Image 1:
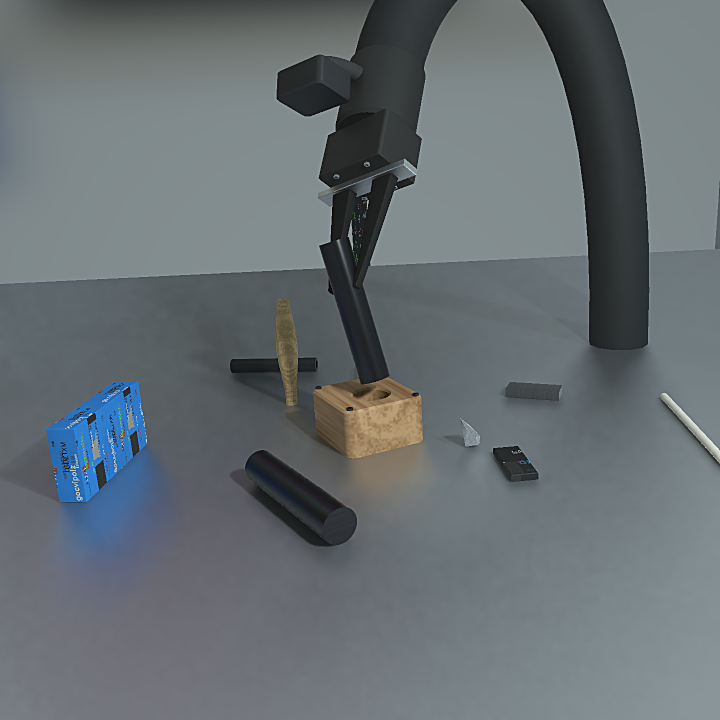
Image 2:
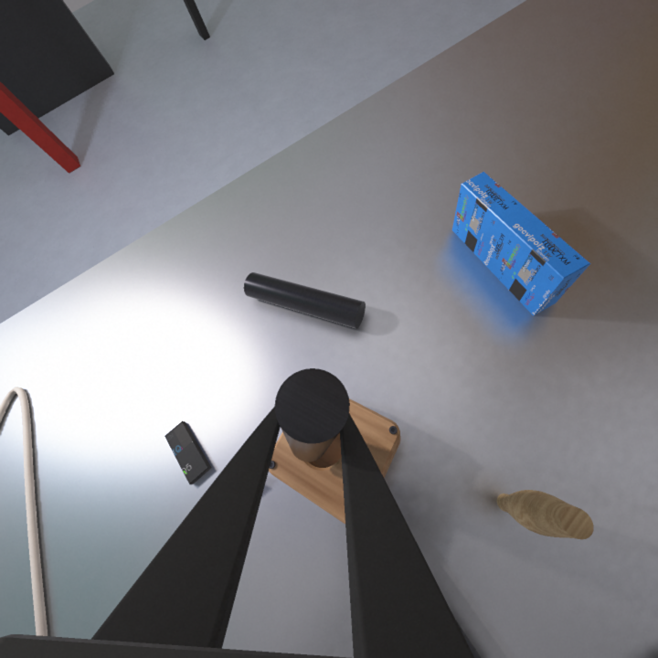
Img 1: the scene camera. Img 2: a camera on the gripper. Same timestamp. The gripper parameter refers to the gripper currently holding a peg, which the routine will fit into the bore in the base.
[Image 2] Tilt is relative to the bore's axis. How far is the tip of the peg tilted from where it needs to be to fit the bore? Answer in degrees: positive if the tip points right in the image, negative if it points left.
-16°
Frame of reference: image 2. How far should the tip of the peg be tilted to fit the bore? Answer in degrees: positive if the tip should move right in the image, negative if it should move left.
+16°
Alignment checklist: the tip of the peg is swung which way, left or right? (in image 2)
left
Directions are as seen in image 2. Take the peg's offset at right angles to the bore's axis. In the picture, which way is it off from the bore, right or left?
left
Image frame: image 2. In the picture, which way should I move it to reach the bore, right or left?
right
